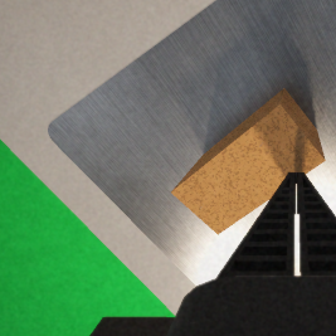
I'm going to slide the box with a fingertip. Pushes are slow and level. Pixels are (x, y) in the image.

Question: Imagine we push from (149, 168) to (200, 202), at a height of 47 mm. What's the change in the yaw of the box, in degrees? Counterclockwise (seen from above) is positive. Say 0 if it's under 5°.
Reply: 21
